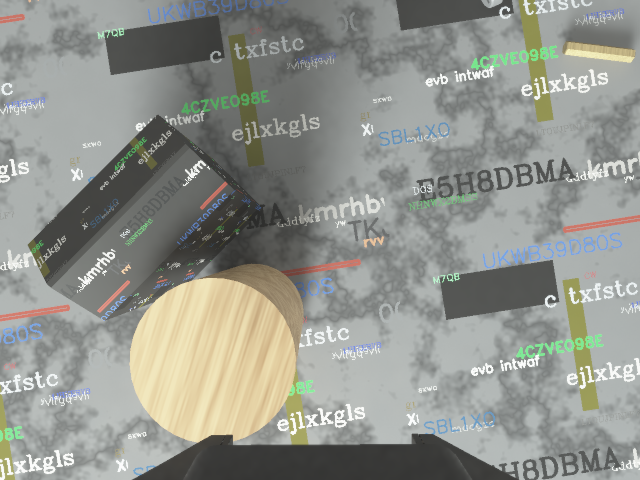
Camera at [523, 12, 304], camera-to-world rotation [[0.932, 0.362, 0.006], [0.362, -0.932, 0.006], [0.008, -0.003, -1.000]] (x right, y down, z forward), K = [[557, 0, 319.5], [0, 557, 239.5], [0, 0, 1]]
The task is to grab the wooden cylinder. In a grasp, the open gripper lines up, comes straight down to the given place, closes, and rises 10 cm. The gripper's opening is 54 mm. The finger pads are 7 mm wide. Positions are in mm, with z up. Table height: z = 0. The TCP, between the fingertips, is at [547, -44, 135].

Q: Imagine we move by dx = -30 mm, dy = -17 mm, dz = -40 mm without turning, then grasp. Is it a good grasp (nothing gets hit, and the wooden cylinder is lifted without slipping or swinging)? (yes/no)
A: no

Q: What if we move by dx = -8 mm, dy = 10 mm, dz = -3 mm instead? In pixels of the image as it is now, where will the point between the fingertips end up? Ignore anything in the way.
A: [309, 402]
